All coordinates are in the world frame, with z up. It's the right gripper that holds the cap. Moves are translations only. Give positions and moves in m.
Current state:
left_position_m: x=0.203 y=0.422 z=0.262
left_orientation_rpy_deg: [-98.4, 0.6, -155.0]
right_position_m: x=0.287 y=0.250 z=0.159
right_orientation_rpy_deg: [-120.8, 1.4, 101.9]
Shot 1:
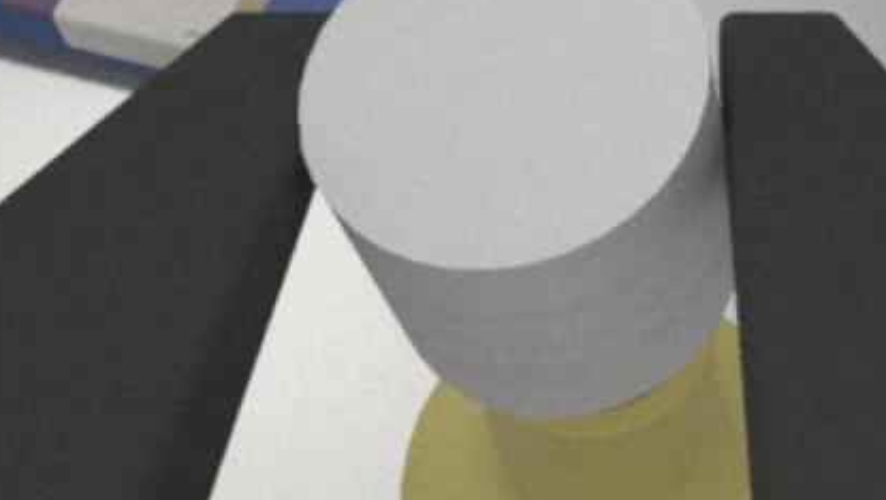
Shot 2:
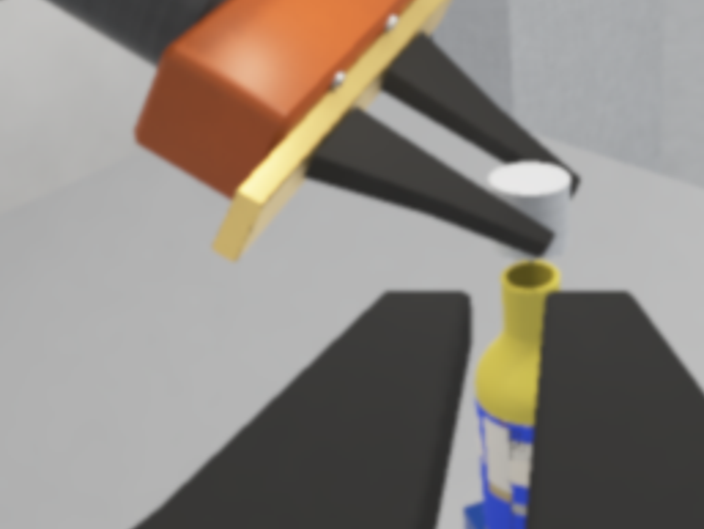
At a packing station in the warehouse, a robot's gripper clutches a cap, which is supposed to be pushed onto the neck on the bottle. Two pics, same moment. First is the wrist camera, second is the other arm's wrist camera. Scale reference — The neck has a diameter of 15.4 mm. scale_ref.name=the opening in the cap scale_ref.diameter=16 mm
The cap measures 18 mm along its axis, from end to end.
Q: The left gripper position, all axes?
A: x=0.203 y=0.422 z=0.262

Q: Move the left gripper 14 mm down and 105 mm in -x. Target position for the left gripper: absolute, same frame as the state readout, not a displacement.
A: x=0.098 y=0.422 z=0.248
